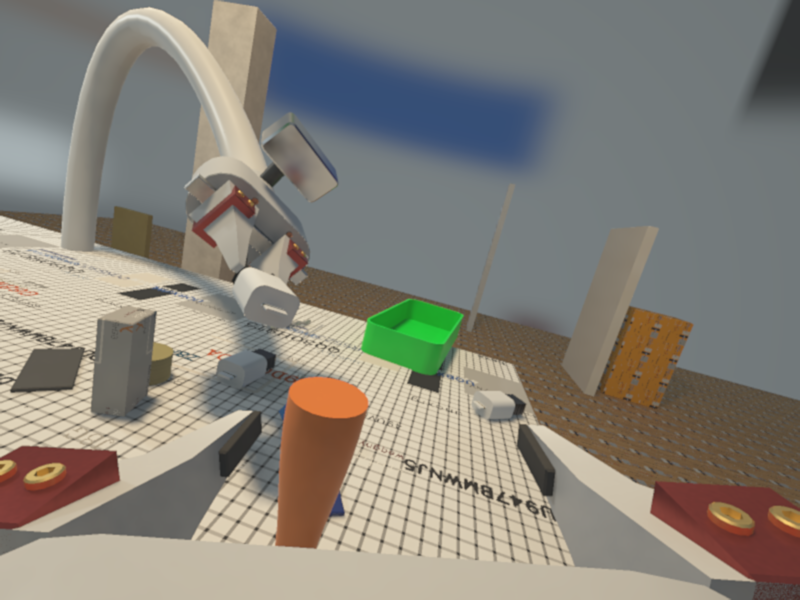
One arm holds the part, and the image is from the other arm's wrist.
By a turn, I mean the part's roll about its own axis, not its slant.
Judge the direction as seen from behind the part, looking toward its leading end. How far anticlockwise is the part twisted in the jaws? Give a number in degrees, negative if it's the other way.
-18
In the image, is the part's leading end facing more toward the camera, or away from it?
toward
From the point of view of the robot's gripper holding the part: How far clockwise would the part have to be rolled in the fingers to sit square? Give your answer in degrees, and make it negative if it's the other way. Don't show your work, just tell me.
-18
